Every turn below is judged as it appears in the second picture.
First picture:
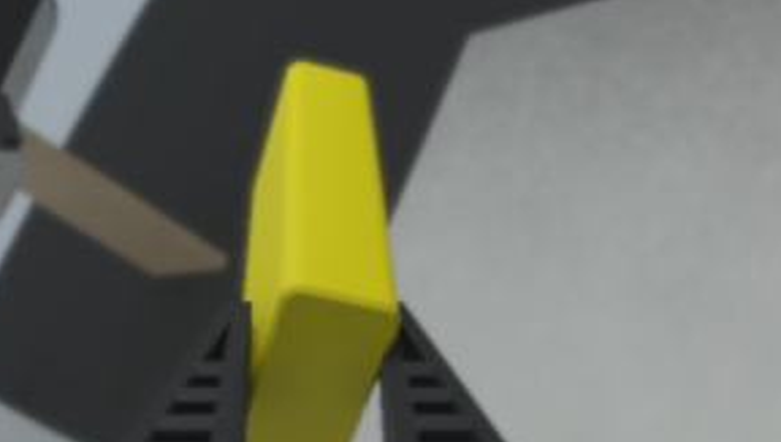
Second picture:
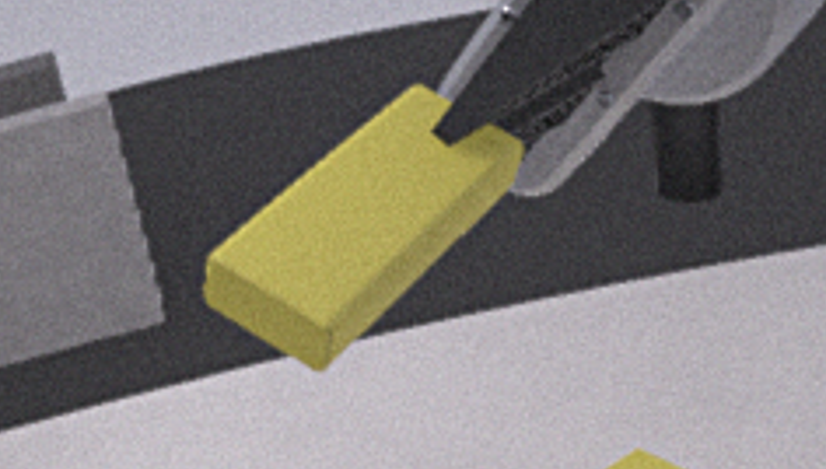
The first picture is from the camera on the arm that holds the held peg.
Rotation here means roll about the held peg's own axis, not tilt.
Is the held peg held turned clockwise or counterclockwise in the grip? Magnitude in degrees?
15 degrees counterclockwise
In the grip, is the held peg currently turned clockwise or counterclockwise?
counterclockwise
